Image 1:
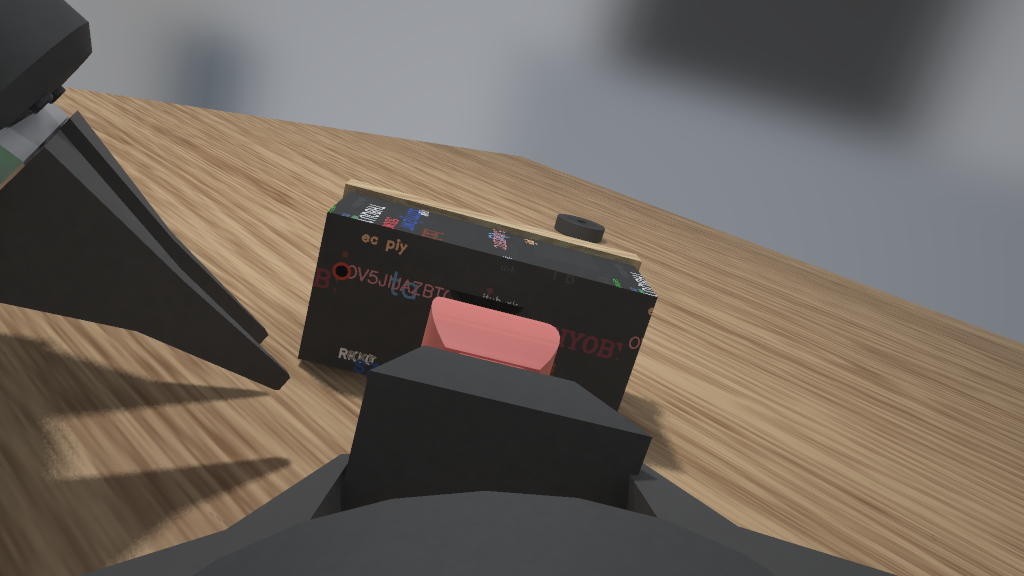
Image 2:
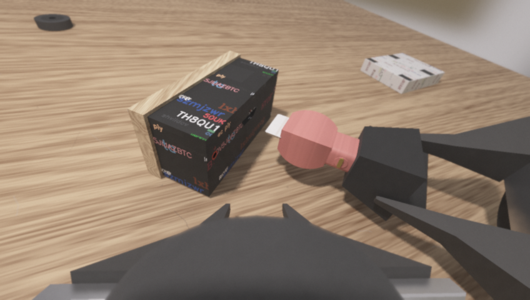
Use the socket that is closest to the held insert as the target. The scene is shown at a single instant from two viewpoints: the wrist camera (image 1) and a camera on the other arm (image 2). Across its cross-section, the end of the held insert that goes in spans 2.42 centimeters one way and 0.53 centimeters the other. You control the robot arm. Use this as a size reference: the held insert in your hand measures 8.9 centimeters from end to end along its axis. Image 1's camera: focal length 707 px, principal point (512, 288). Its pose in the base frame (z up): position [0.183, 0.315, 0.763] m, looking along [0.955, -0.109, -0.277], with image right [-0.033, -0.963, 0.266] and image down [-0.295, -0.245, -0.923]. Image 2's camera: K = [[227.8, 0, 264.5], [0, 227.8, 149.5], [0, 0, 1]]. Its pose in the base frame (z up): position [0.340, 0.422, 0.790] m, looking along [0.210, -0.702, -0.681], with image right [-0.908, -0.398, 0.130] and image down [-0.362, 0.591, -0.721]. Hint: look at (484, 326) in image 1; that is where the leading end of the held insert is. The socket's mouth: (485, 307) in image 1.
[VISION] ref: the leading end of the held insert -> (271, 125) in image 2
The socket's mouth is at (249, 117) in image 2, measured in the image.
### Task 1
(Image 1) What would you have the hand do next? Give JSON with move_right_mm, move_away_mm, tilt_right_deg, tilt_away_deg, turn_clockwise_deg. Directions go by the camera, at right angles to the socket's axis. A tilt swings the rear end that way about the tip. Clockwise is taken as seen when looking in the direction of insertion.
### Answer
{"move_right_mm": 0.1, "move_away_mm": 0.1, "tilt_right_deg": 0, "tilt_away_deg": 0, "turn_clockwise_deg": 0}
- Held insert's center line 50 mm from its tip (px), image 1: (483, 404)
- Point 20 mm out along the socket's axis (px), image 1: (484, 329)
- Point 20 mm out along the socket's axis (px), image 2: (274, 126)
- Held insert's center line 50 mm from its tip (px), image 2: (340, 151)
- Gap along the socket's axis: 17 mm
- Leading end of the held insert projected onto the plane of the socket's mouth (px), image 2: (249, 117)
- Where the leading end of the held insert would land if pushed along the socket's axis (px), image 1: (484, 306)
